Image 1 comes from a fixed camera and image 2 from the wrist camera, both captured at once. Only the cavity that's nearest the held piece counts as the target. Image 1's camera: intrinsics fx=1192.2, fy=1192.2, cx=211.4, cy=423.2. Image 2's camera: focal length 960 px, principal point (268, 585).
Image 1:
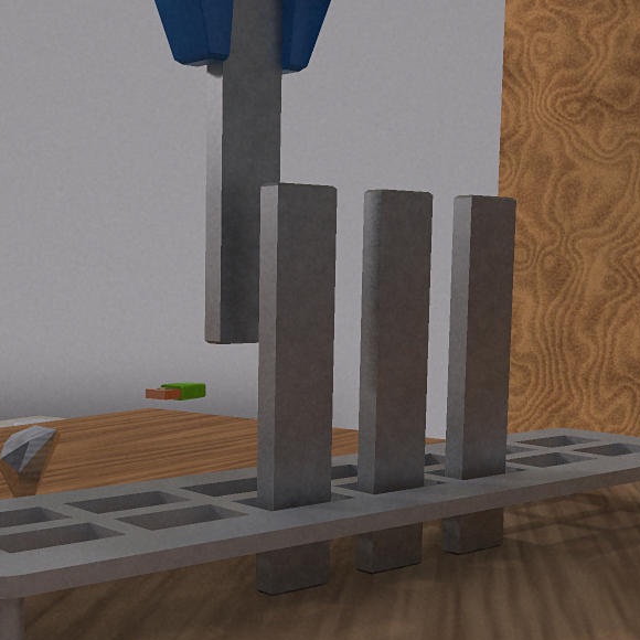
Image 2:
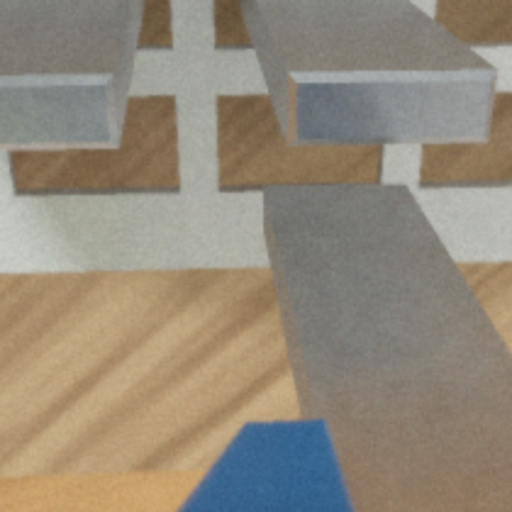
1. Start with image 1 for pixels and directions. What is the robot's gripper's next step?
It's lined up and straight, so guide it straight in.
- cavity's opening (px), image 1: (238, 486)
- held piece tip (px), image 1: (241, 342)
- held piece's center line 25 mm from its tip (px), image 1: (243, 212)
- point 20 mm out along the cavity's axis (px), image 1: (239, 386)
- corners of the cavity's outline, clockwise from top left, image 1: (177, 487), (260, 476), (297, 484), (214, 497)
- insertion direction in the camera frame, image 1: [-0.01, 0.99, 0.13]
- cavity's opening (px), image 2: (301, 143)
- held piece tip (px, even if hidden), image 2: (333, 206)
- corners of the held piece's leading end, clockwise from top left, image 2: (268, 190), (398, 187), (395, 222), (268, 225)
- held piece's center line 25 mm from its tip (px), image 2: (370, 301)
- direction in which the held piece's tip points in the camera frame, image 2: [-0.07, -0.62, 0.78]
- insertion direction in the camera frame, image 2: [-0.07, -0.62, 0.78]
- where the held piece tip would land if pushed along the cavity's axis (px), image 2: (304, 135)
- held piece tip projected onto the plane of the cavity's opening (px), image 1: (239, 487)
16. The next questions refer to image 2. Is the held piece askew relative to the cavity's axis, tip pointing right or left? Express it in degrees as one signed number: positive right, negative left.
0
